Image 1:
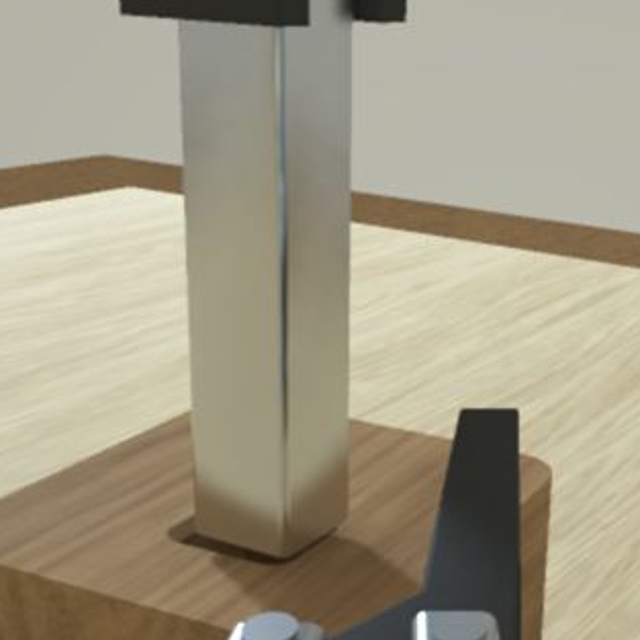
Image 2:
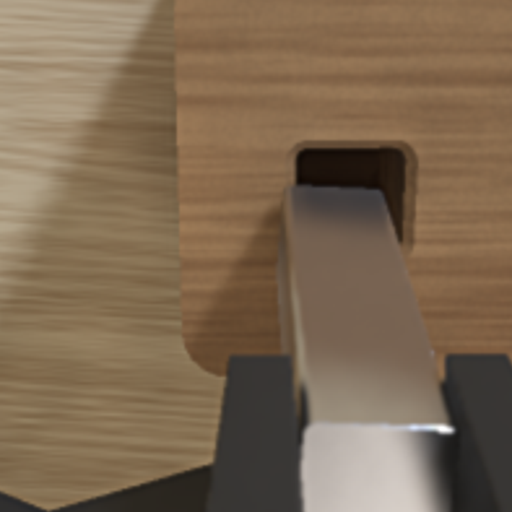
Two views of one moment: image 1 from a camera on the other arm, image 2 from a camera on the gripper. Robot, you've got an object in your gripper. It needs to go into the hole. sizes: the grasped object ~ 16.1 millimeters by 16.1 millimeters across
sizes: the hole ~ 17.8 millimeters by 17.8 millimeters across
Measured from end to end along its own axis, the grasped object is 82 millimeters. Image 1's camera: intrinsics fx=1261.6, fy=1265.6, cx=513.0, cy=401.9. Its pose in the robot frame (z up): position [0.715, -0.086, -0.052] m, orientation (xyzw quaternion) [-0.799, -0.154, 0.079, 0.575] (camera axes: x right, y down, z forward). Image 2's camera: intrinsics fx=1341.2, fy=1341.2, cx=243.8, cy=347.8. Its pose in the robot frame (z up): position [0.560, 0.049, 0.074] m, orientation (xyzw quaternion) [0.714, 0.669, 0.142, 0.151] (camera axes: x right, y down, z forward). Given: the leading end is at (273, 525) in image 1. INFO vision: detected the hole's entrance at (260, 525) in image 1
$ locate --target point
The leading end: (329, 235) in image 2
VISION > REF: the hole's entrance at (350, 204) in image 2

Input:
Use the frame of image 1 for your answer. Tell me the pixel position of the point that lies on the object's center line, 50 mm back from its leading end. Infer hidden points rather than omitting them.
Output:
(268, 172)

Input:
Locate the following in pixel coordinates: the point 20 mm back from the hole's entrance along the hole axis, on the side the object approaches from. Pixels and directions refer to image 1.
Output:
(257, 395)

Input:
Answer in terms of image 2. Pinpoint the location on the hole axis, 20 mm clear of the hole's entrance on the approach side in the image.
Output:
(359, 246)

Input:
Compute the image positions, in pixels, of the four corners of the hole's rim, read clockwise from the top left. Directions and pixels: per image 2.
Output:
(295, 150), (408, 150), (403, 256), (293, 256)

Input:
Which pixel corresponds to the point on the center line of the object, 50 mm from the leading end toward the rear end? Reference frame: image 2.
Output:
(352, 366)

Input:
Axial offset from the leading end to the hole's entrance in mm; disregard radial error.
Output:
2.3 mm

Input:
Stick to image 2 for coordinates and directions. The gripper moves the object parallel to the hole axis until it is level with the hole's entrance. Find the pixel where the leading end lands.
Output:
(328, 231)

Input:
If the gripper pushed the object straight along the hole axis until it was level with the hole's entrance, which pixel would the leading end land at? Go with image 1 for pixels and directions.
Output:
(273, 540)

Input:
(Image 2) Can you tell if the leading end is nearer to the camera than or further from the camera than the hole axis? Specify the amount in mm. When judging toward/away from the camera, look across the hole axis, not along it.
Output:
Further, 3.6 mm

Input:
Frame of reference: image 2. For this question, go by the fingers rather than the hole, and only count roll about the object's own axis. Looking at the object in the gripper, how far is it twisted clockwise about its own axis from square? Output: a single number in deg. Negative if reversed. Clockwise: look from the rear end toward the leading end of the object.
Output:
3

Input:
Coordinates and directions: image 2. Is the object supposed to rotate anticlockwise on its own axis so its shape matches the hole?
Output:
Yes

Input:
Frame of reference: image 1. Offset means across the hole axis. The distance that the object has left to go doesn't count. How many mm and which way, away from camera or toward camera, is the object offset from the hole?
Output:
5.2 mm toward the camera.
